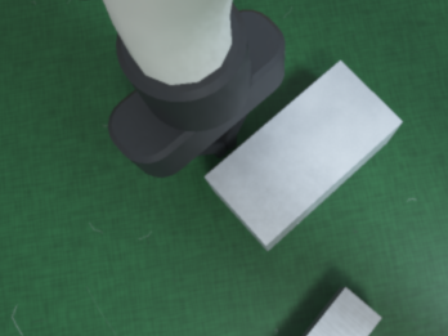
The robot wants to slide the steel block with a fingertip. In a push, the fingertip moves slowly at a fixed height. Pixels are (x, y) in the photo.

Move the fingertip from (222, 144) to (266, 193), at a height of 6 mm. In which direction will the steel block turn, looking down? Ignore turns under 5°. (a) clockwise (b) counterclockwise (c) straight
b
